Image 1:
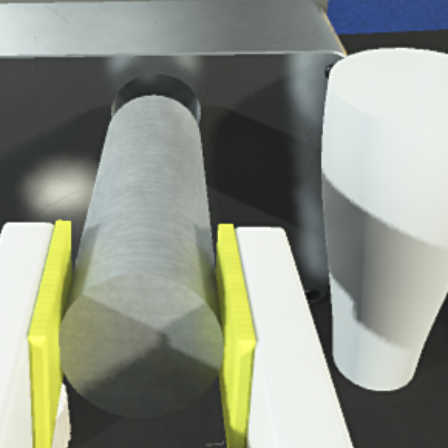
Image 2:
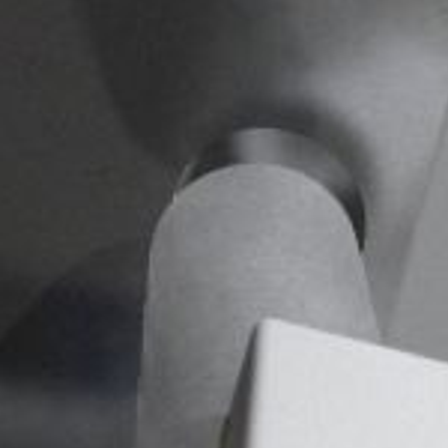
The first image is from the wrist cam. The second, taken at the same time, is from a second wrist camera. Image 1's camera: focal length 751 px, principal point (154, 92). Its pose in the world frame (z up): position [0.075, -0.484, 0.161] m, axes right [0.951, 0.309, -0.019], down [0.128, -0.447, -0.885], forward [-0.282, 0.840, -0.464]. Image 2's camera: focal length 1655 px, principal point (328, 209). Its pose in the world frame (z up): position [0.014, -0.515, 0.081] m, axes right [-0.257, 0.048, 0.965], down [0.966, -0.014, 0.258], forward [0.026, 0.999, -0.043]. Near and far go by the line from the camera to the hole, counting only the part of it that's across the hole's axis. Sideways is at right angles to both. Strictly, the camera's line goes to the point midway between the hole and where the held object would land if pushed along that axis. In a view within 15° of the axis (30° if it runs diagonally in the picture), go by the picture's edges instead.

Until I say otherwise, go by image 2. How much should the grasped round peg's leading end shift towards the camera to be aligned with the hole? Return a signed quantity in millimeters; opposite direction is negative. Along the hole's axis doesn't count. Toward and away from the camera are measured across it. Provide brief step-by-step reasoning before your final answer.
Image 2: tip at (254, 262), hole at (268, 223)
Image 1: tip at (153, 140), hole at (155, 113)
Let g be the gap along the axis, d the offset away from image 2's camera, and s the offset to the right in image 2
s ≈ 0.6 mm
In image 2 it looks 4.4 mm out along the axis: 0.35 g + 0.94 d = 4.4
In image 1 it looks 6.3 mm out along the axis: 0.49 g + 0.16 d - 0.86 s = 6.3
Solving: g = 14.1 mm, d = -0.6 mm
=> -0.6

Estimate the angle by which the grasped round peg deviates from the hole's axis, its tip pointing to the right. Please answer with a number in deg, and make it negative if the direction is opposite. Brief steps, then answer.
Tip at (254, 262)
10 mm back along its center line: (257, 298)
If it were straight, that would be at (238, 295)
The difference has a component of 18.6 px to the right
At about 9.82 px/mm, that's 18.6 / 9.82 = 1.9 mm
Its tail end leans asin(1.9 / 10) = 11° that way, so its tip points to the left
=> -11
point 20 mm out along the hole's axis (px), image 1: (155, 155)
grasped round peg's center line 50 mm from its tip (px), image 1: (147, 237)
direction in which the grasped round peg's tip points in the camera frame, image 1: [0.02, -0.28, 0.96]
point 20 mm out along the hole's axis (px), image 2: (237, 284)
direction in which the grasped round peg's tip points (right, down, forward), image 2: [-0.07, -0.34, 0.94]
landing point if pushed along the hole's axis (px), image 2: (274, 220)
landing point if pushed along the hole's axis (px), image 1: (153, 111)
